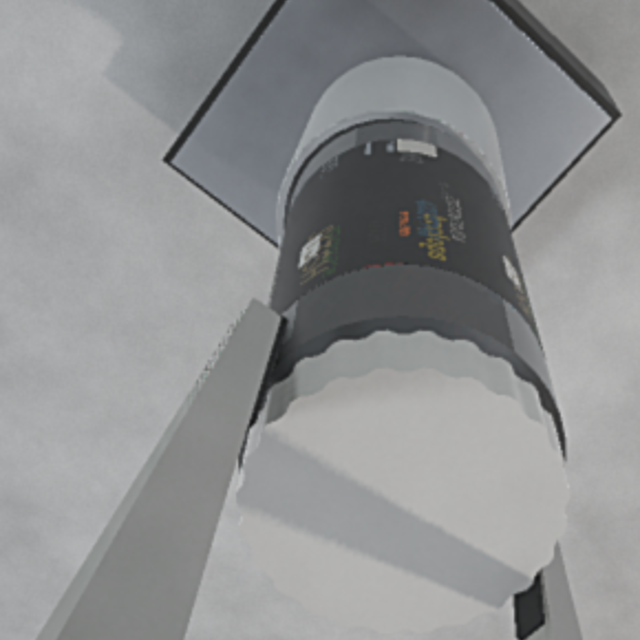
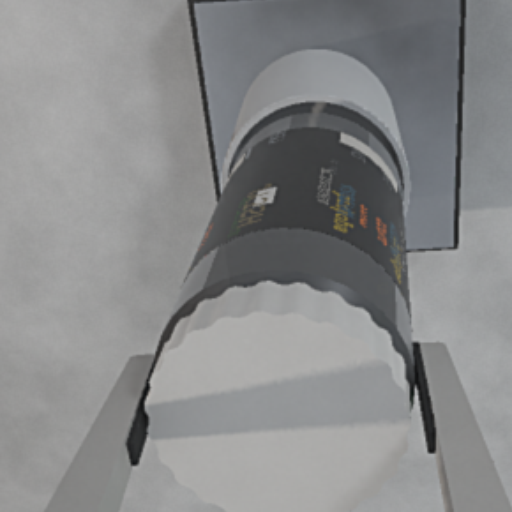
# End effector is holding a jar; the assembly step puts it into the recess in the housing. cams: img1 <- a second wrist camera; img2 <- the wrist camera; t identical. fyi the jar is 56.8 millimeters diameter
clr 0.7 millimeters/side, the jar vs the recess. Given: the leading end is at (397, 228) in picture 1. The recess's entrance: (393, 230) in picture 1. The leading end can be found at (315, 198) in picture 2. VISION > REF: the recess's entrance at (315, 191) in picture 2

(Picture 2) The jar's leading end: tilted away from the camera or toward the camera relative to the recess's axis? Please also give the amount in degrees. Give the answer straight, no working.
Toward, 0.8°
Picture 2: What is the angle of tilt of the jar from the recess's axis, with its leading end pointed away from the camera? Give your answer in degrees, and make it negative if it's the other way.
-0.8
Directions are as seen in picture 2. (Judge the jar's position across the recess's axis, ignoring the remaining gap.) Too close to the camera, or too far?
Too far.
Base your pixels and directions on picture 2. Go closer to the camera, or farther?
Closer.
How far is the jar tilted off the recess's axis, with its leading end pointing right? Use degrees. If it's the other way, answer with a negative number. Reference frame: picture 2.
3.0
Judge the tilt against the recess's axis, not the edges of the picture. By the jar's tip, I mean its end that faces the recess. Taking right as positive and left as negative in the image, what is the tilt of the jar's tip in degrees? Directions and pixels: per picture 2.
3.0°
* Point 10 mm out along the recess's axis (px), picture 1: (392, 244)
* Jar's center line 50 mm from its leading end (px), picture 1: (399, 312)
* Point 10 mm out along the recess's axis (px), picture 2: (315, 203)
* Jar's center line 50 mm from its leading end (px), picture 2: (304, 266)
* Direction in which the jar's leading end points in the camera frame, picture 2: [0.05, -0.57, 0.82]
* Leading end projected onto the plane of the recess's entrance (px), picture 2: (315, 196)
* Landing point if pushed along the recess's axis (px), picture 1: (398, 226)
